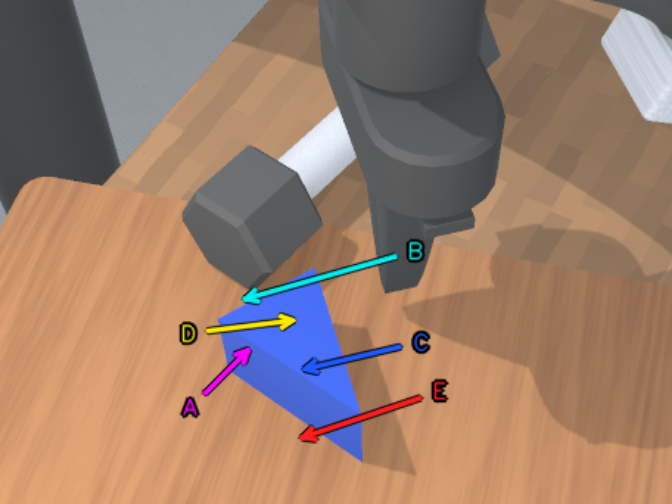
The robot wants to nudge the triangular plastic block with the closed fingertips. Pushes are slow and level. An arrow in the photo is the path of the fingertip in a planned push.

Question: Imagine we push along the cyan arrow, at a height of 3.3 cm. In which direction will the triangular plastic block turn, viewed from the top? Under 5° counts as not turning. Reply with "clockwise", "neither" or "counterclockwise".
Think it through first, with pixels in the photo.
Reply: The push goes from (395, 256) to (245, 298).
In the photo, it goes mostly left.
The center of mass is at (299, 358). Projected to the push's height, it's at (297, 340).
The push's line passes above the center of mass.
Pushing left, above the center of mass, turns it counterclockwise.
Answer: counterclockwise
